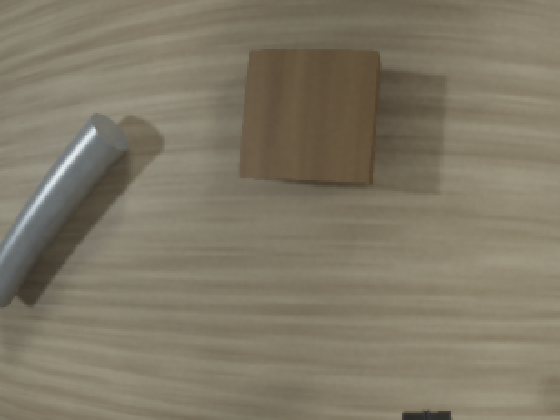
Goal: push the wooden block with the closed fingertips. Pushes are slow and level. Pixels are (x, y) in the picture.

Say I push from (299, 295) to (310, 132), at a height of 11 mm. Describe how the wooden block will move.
It slides along with almost no turn.
